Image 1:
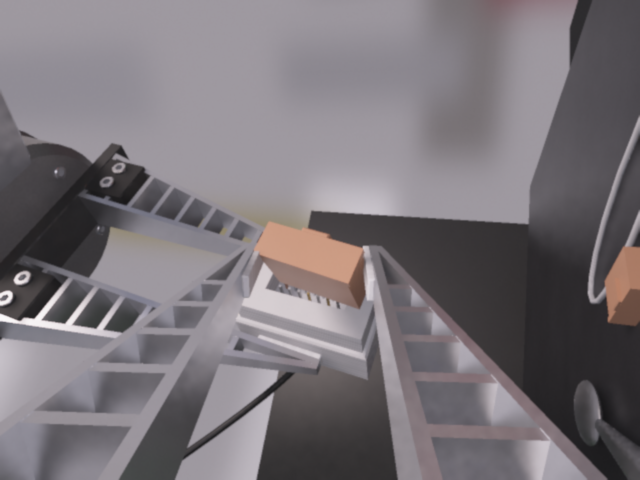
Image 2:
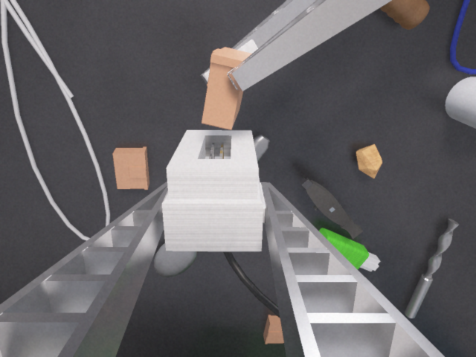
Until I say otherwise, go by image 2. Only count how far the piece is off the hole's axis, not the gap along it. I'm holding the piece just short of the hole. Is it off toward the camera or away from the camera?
It's off away from the camera.

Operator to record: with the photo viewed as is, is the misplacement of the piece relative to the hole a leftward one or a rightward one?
Rightward

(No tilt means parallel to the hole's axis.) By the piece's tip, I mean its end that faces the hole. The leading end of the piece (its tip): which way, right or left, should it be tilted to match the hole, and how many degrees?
Right, 11°

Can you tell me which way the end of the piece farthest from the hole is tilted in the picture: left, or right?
Right

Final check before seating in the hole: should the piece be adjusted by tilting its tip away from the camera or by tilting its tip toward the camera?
It should be adjusted by tilting its tip 5° toward the camera.

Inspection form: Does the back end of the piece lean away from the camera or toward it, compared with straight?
The back end leans 5° toward the camera.

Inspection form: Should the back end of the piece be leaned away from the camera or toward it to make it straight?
The back end should be leaned 5° away from the camera.
